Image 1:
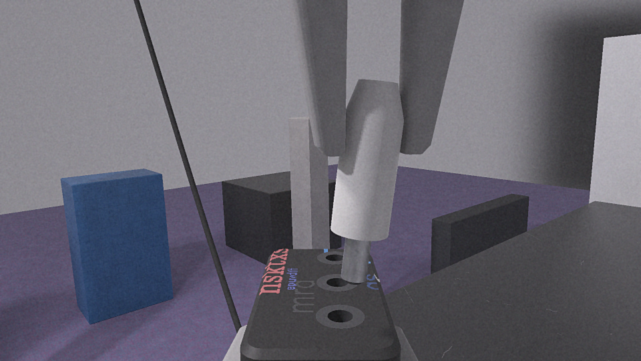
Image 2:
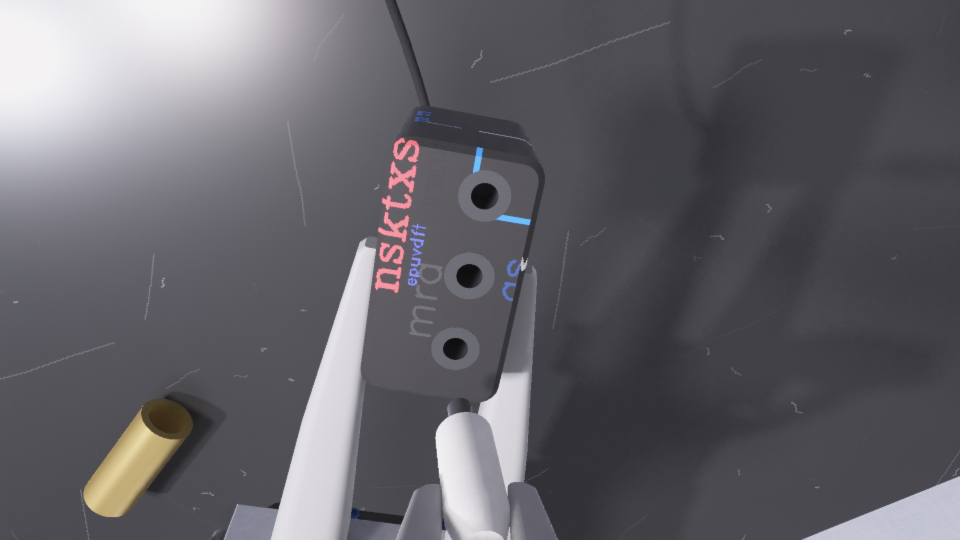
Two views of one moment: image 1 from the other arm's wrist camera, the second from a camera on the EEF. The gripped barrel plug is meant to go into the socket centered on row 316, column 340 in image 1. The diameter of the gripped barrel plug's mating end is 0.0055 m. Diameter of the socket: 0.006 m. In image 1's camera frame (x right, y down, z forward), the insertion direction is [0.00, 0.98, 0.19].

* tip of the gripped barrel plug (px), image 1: (353, 281)
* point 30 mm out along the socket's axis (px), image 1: (341, 191)
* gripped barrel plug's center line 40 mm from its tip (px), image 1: (376, 90)
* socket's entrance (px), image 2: (455, 348)
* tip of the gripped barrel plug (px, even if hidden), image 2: (459, 406)
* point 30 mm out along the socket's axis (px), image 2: (453, 423)
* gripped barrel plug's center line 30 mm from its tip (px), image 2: (474, 499)
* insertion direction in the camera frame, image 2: [-0.02, -0.38, 0.93]
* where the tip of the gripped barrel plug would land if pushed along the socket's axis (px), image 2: (459, 377)
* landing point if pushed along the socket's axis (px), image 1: (352, 333)

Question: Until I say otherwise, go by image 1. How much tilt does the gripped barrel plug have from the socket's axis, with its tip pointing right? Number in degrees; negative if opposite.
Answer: -6

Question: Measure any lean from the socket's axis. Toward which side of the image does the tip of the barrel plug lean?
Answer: Left

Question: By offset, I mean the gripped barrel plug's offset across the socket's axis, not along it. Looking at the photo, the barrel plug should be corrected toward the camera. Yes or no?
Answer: No

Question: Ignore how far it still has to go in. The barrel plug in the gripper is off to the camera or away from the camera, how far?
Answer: To the camera, 8 mm.

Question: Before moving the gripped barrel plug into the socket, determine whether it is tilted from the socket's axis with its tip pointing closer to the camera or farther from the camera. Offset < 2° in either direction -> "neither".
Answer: neither
